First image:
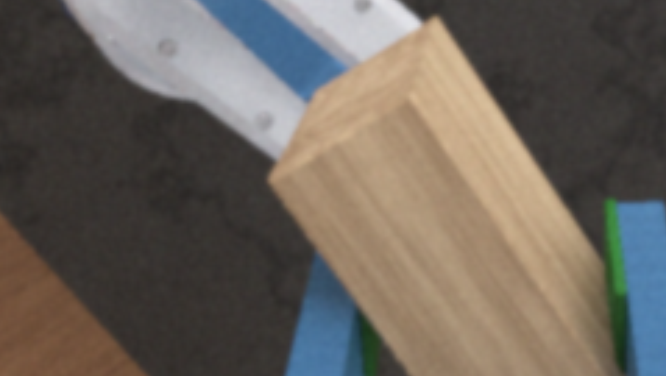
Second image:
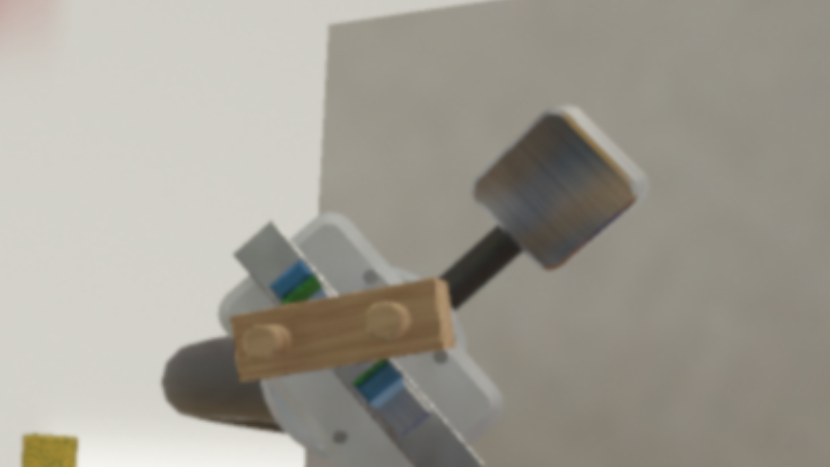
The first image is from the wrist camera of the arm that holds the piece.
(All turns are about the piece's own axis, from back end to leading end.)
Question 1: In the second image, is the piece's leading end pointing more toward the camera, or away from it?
toward
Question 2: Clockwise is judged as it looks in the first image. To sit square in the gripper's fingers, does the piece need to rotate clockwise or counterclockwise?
clockwise
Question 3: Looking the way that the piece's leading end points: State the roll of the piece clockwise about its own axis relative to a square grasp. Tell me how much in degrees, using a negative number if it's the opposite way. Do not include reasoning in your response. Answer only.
-31.3
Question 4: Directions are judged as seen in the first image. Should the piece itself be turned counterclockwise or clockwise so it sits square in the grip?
clockwise
